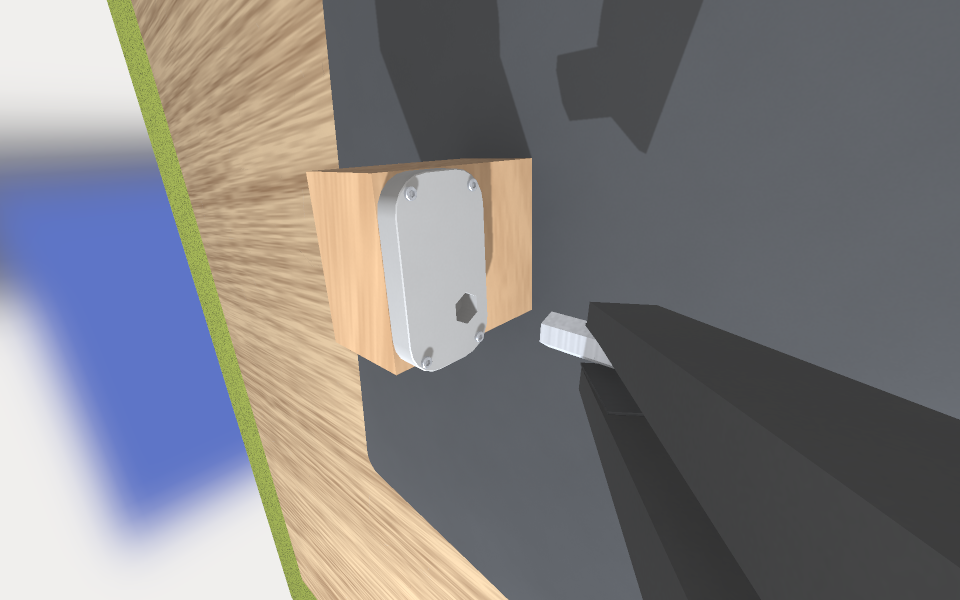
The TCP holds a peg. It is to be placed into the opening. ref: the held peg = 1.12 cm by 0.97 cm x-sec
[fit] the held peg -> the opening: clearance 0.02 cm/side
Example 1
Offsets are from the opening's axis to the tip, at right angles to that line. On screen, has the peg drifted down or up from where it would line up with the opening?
Up
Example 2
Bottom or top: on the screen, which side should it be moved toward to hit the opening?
bottom
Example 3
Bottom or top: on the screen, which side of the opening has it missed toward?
top
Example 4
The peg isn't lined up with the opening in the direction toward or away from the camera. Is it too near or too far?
Too far
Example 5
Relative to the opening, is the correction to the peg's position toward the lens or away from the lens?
Toward the lens
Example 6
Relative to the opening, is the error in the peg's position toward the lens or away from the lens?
Away from the lens
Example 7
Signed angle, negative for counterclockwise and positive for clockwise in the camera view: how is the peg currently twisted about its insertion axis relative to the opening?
7°
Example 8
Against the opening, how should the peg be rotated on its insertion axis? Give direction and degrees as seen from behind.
Anticlockwise 7°
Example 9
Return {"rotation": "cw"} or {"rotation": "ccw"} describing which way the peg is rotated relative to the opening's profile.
{"rotation": "cw"}
